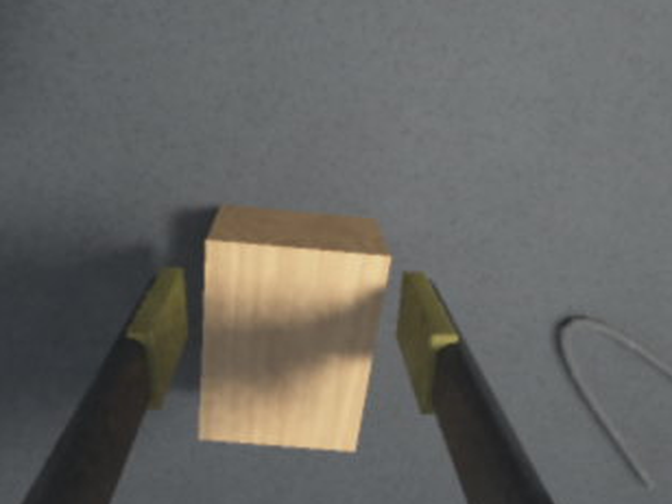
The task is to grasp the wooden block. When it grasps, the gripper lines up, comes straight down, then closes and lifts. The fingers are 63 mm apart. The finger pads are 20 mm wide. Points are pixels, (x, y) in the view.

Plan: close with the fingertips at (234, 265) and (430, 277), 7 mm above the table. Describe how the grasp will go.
A finger hits the wooden block on the way in.
